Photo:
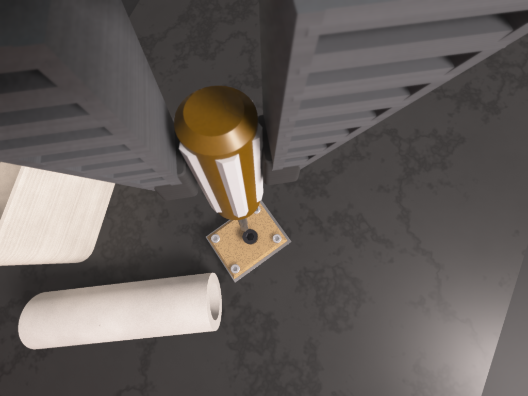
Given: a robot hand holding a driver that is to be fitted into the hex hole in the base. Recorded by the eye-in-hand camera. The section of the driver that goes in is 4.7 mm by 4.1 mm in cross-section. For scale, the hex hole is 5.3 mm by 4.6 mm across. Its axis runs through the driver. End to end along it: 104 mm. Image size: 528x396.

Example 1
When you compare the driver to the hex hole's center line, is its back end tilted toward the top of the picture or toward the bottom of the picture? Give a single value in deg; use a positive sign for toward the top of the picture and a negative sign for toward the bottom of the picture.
9
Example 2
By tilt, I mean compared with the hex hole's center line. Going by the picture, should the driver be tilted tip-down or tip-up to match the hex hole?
tip-up
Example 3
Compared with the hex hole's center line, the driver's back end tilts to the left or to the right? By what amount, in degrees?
right, 5°
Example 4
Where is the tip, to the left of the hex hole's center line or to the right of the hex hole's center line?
right
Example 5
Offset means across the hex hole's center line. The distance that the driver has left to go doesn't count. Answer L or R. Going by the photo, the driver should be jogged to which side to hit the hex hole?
L
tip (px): (244, 227)
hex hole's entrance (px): (249, 236)
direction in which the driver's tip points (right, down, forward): [0.00, 0.35, 0.94]
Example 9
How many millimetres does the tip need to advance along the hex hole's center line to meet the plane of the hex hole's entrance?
Can't tell exactly from nearly end-on: about 27 to 48 mm. A look from the side would help.
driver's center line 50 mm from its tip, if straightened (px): (224, 216)
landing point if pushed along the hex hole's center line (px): (254, 233)
